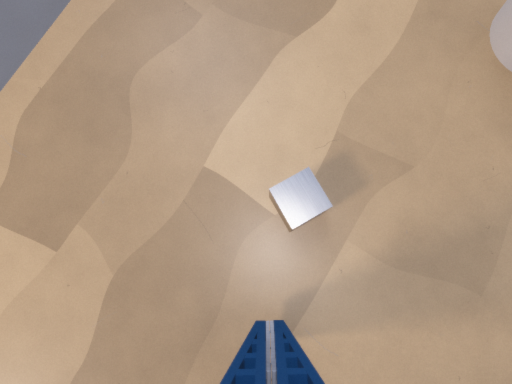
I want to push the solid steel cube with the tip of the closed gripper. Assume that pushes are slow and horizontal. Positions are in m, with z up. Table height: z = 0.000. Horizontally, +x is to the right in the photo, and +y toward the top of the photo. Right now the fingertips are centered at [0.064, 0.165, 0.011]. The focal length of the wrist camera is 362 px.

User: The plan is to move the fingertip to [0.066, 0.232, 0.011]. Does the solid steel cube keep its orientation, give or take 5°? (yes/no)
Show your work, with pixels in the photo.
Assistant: The push goes from [270, 336] to [273, 190].
In the photo, it goes mostly up.
The center of mass is at [298, 201].
The push's line passes left of the center of mass.
Pushing up, left of the center of mass, turns it clockwise.
Answer: no
